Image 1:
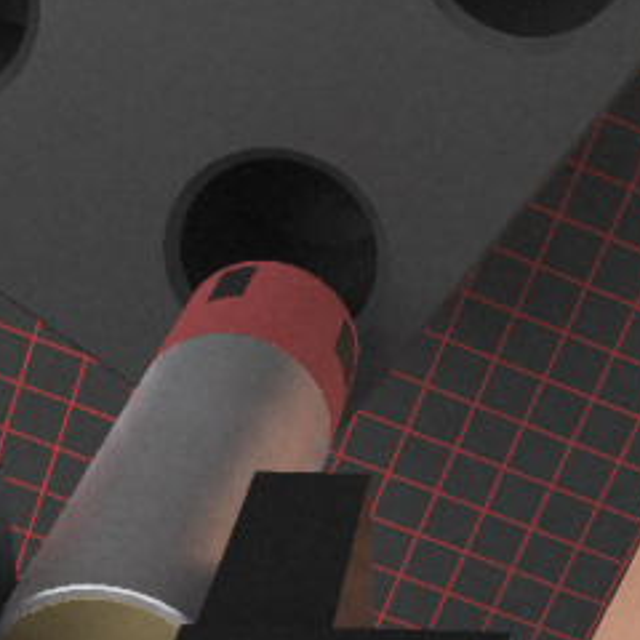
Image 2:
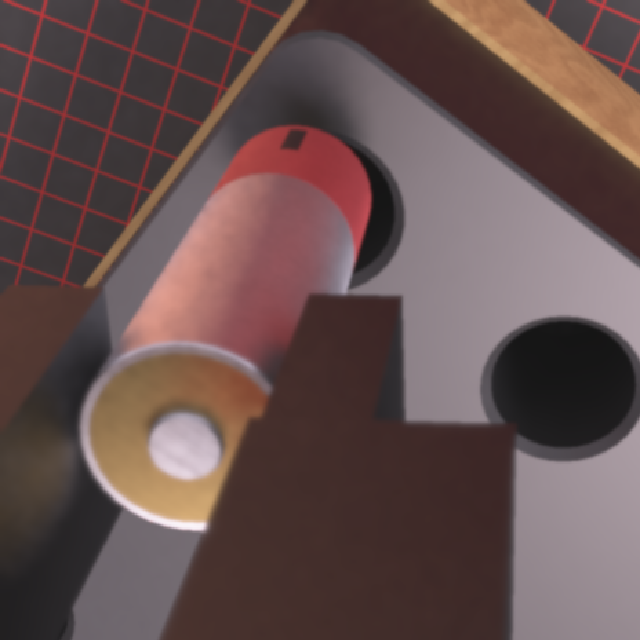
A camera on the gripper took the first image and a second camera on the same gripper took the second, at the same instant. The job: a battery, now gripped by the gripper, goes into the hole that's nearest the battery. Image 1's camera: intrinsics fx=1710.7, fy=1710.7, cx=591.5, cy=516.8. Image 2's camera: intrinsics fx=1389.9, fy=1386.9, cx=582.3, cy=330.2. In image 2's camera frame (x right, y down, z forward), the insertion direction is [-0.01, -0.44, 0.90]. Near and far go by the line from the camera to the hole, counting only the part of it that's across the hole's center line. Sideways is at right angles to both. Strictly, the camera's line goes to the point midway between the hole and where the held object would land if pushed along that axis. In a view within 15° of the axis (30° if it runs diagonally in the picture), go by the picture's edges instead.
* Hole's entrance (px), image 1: [277, 259]
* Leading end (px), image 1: [270, 343]
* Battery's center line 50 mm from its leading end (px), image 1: [156, 590]
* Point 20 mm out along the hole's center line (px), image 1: [245, 323]
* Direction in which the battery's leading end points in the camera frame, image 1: [0.01, -0.47, 0.88]
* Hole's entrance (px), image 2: [315, 213]
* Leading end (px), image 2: [299, 194]
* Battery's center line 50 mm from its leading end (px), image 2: [222, 364]
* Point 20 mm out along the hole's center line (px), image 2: [289, 273]
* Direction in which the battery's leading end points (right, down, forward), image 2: [-0.04, -0.41, 0.91]
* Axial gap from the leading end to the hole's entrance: 9.0 mm
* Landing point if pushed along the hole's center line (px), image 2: [310, 170]
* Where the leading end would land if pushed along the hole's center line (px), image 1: [283, 314]

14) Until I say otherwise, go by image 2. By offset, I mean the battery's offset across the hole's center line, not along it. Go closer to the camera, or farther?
Farther.

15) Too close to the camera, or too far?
Too close.

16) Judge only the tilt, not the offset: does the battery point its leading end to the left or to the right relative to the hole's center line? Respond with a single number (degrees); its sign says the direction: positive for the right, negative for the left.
0

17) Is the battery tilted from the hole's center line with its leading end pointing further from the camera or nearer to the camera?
Further

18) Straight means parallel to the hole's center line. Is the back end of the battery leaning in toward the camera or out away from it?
toward
